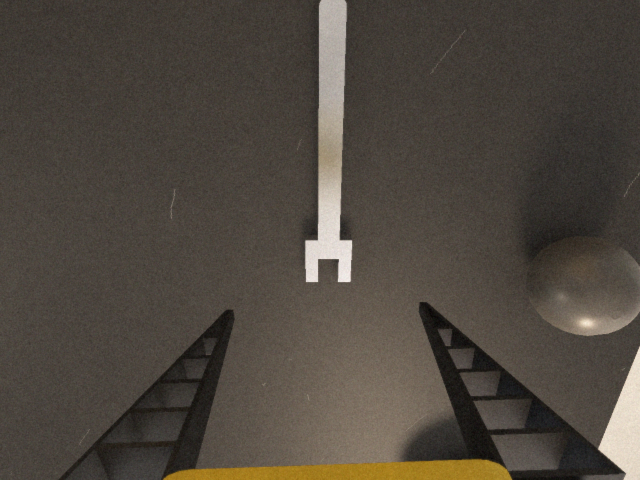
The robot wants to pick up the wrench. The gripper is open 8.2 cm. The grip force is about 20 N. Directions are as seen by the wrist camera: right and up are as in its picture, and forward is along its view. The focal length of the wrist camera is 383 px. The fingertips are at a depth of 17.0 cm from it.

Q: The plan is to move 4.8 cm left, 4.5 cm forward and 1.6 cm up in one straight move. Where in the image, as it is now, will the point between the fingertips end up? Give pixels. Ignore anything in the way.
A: [238, 267]

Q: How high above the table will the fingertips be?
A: 4.4 cm

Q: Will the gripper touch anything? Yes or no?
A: No
